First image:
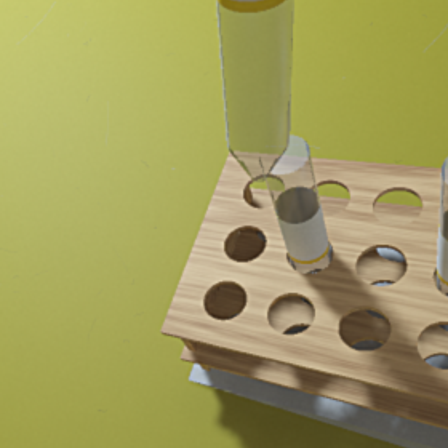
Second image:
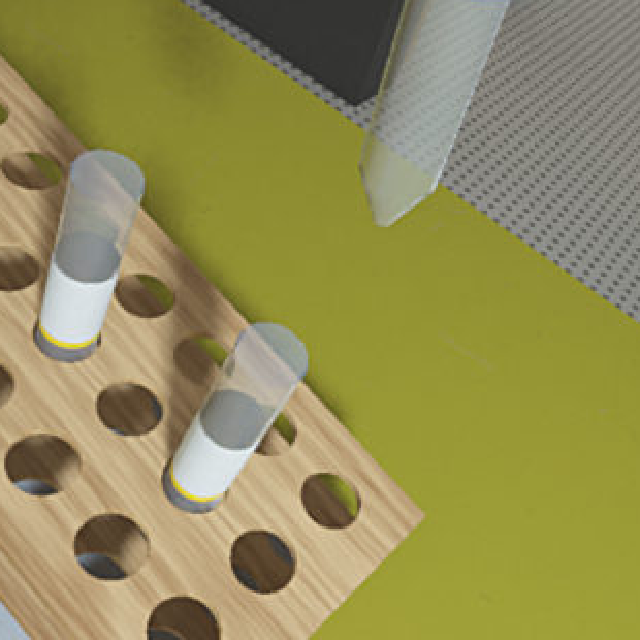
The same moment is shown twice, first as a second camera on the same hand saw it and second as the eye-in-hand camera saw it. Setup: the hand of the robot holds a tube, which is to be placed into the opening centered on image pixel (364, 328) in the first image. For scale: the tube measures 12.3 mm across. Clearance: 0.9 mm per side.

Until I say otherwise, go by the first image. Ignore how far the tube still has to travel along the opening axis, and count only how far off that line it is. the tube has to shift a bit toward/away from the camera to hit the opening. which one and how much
toward, 8.1 mm

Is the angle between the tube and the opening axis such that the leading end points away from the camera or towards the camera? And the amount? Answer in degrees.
3 deg towards

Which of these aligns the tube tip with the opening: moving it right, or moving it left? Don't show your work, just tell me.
Right

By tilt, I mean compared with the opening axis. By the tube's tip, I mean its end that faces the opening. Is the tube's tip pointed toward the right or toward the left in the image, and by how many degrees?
Toward the left, 10°

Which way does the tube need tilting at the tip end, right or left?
Right

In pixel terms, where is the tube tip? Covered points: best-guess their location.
(258, 177)

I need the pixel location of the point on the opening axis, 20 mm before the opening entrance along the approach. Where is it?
(359, 297)

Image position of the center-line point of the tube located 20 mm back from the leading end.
(257, 107)

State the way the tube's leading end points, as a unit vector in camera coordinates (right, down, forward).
[0.21, 0.55, 0.81]

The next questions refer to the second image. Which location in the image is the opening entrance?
(204, 358)

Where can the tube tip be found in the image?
(381, 219)

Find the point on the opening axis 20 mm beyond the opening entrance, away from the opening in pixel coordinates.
(229, 309)

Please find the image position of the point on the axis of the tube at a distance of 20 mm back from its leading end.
(413, 125)

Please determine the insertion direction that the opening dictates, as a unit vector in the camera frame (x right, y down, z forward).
[-0.40, 0.55, 0.73]

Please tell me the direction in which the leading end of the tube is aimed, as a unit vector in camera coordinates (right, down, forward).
[-0.22, 0.59, 0.78]

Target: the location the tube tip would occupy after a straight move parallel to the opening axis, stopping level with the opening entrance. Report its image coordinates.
(254, 417)

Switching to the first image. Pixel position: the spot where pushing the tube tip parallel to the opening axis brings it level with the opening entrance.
(302, 314)

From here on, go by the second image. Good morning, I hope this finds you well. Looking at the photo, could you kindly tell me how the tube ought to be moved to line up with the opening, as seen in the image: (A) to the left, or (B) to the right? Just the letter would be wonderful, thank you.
A

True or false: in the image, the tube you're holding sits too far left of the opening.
False
